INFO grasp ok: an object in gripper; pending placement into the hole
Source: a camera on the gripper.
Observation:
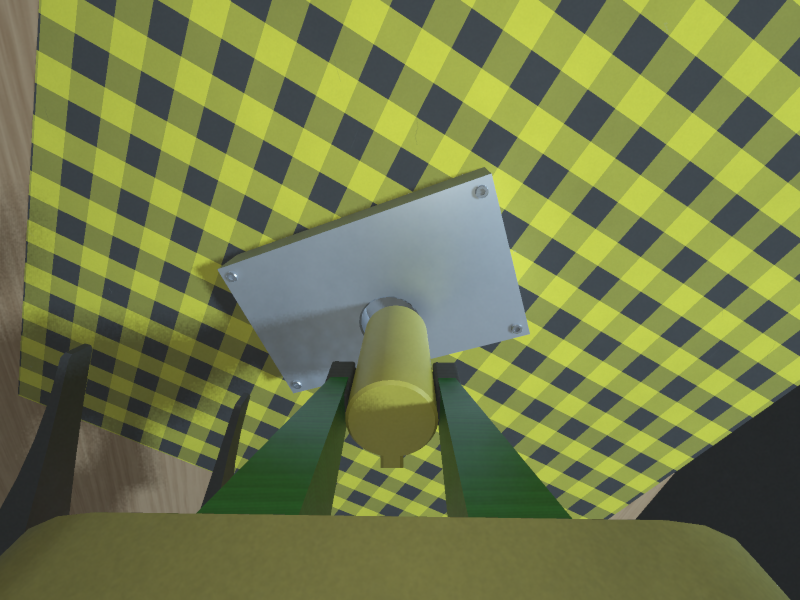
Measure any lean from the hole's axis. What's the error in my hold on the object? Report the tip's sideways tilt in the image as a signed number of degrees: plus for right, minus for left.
-2.2°

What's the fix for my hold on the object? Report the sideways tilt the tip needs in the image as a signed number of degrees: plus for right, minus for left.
2.2°

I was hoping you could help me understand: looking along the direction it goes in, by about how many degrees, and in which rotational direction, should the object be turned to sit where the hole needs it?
19.9° counterclockwise

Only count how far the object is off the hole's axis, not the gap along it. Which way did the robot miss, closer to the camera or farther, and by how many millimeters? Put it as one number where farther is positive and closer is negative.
-2.0 mm

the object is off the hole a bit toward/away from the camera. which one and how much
toward, 2.0 mm

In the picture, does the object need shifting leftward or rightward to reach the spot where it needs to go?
It needs shifting leftward.

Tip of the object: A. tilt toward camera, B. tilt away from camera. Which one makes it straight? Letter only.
A

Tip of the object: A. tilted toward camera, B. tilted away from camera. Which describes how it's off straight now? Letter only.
B
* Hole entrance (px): [389, 324]
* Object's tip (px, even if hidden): [396, 333]
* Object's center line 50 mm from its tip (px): [392, 396]
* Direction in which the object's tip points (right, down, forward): [0.01, -0.35, 0.94]
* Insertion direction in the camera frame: [0.07, -0.45, 0.89]
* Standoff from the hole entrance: 10.8 mm
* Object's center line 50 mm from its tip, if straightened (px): [384, 409]
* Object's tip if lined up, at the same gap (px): [387, 335]
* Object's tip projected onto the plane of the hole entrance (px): [397, 321]
